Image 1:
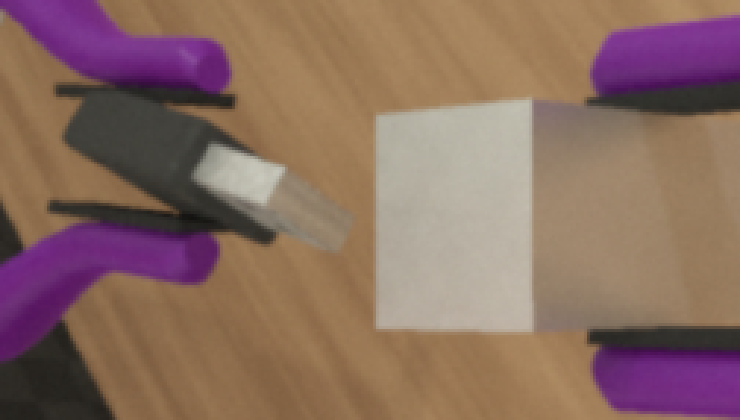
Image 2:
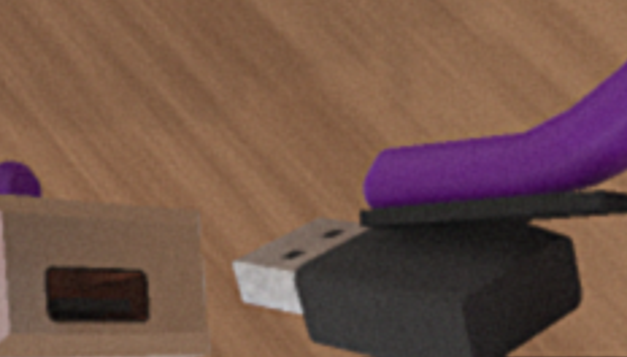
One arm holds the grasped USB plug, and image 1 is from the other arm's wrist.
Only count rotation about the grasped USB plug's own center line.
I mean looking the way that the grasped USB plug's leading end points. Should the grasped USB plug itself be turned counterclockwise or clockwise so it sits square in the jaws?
Clockwise
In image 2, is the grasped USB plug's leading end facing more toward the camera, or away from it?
Away
